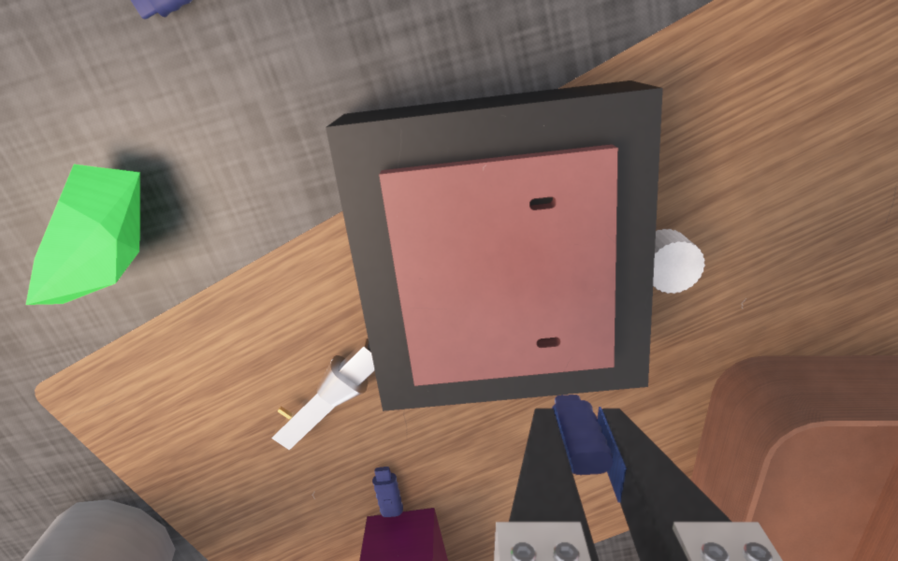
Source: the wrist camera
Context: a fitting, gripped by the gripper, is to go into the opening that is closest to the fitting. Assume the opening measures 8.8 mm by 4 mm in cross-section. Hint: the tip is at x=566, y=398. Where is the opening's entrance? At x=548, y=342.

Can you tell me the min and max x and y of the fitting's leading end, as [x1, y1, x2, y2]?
[554, 394, 579, 403]
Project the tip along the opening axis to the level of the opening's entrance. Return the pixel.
x=547, y=338
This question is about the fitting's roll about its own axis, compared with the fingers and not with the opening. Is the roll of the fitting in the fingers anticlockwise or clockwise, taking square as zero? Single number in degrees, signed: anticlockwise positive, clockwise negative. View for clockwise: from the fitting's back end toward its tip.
4
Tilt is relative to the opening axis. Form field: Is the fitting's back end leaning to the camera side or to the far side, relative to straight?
The back end leans 3° to the camera side.
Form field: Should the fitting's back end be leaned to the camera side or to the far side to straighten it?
The back end should be leaned 3° to the far side.
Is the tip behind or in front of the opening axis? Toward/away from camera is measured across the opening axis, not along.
In front
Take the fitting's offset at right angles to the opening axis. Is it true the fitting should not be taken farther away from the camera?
No
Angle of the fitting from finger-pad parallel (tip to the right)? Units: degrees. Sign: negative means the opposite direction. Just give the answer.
0
